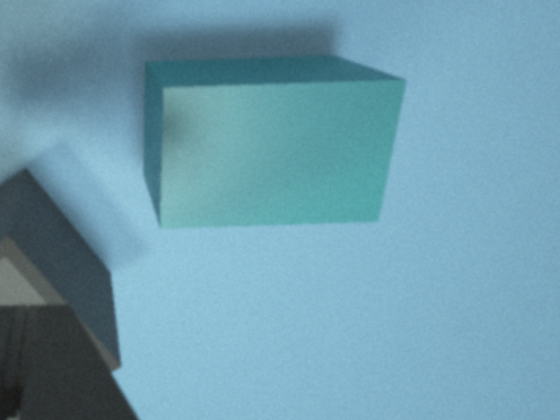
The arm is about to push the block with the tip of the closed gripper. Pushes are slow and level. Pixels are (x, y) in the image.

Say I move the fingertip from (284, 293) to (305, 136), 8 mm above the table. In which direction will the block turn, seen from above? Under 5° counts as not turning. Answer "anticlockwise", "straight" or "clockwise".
anticlockwise
